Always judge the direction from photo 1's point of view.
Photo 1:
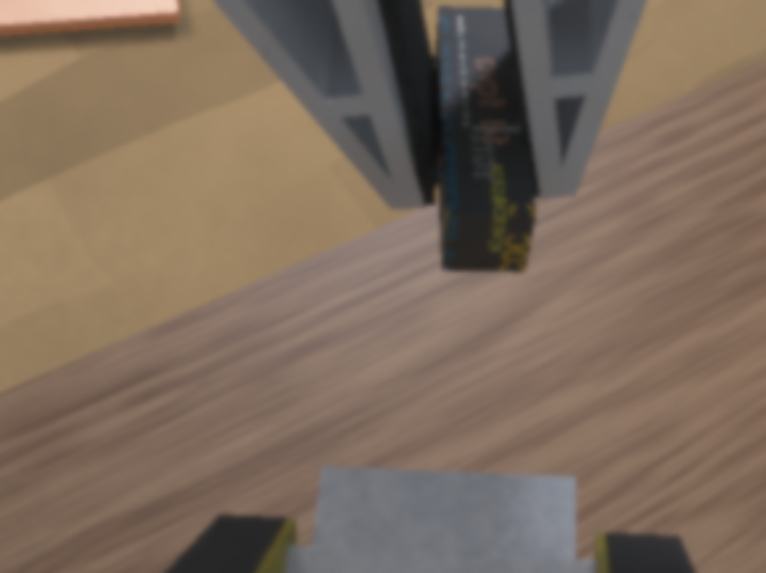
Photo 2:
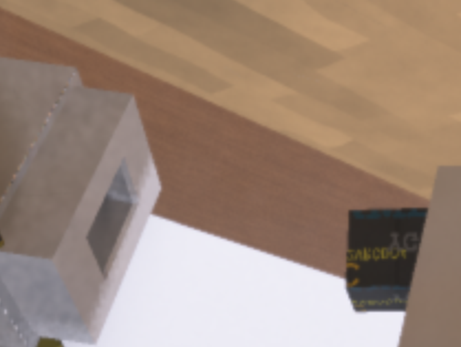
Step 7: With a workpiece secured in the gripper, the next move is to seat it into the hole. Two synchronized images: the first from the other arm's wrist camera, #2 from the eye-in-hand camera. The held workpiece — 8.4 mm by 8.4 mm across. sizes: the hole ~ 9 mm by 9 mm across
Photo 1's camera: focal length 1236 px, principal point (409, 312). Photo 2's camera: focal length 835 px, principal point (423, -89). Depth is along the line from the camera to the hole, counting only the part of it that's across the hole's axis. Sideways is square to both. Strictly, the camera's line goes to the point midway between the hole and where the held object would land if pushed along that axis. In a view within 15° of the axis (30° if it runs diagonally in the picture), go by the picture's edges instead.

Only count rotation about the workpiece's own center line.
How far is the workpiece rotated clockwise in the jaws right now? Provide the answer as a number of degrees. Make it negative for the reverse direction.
12

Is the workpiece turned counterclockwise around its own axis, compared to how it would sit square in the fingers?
no
